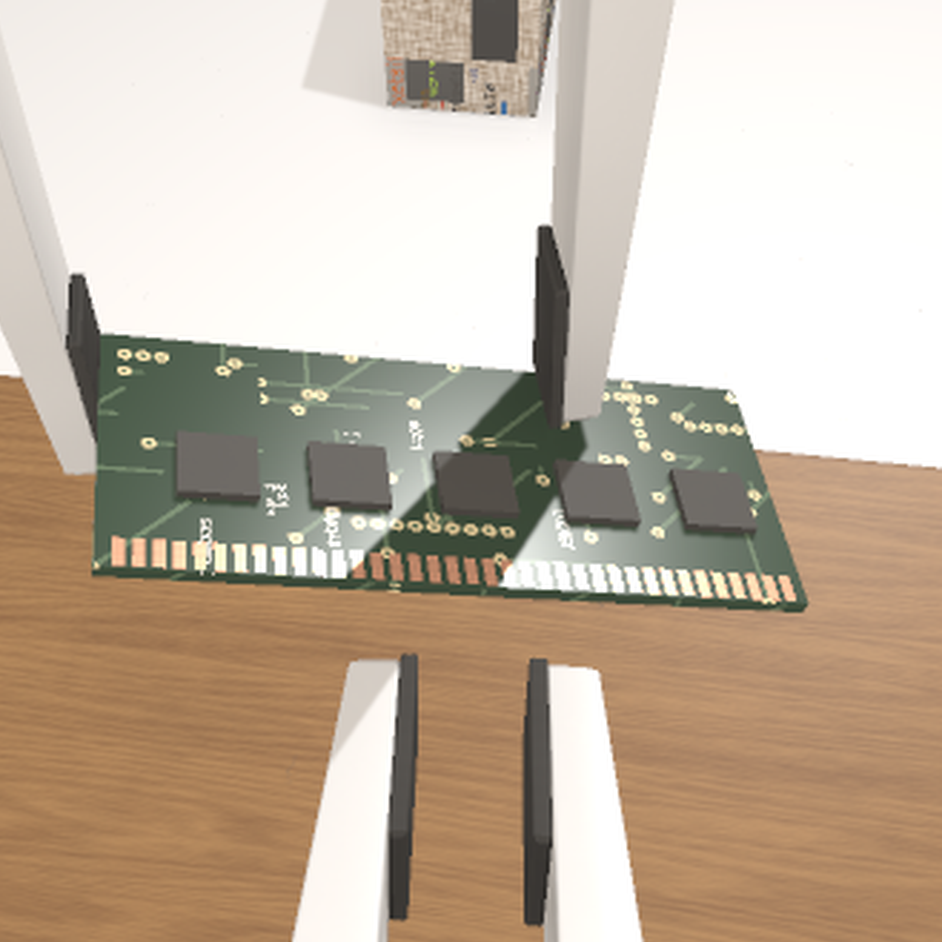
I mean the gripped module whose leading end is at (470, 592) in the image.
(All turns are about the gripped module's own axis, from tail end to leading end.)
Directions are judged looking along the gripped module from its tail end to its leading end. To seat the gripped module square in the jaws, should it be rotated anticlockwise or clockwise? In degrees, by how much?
clockwise, 14 degrees
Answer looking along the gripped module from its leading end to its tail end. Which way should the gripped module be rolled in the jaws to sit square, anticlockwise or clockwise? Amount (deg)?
anticlockwise, 14 degrees
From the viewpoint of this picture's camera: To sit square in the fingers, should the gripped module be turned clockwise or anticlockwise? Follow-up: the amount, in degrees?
anticlockwise, 14 degrees
